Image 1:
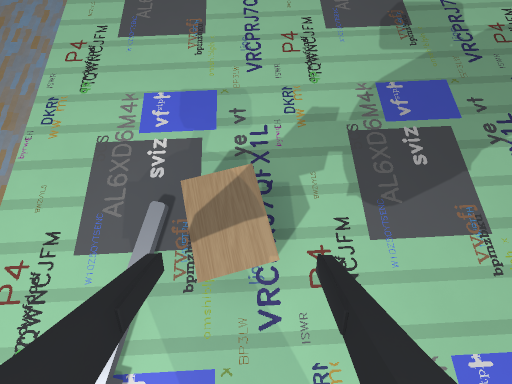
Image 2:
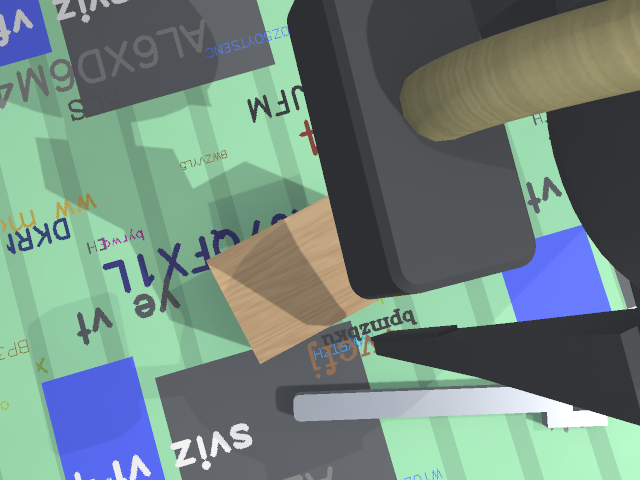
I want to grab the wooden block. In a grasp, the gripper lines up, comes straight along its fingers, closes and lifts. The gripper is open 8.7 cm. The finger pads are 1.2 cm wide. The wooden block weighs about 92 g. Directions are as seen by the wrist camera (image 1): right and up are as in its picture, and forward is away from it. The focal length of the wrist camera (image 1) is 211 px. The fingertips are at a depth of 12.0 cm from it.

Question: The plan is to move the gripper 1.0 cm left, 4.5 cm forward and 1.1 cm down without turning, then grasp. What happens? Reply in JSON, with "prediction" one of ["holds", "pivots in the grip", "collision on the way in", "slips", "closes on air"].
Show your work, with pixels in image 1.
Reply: Open fingertips: [176, 256] and [287, 257]
Their height above the table: 1.2 cm
Way in: clear.
The fingers overlap it by 3.2 cm from their tips.
Width at the pads: 5.6 cm
Once gripped, the pads press on it about 5° from head-on.
Weight: about 92 g
Center of mass: [230, 222]
The pads can hold that.
Answer: {"prediction": "holds"}

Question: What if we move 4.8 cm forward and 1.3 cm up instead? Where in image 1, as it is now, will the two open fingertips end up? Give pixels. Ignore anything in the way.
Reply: [189, 225] and [299, 225]

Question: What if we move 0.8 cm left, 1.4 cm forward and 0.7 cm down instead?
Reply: [160, 265] and [297, 266]

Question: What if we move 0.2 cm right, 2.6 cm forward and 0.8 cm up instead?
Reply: [182, 237] and [308, 238]
